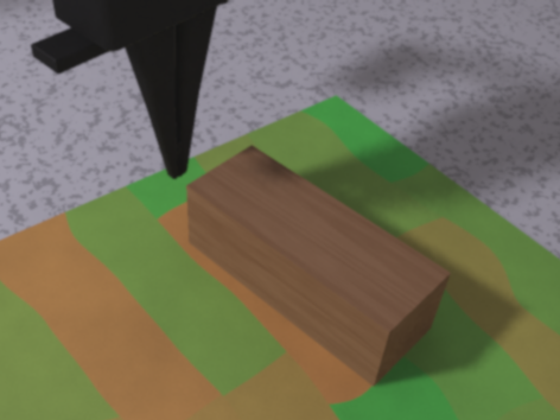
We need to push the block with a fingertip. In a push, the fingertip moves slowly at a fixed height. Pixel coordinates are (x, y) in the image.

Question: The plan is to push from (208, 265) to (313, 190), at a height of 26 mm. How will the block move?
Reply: It slides, and turns clockwise by about 45° (seen from above).
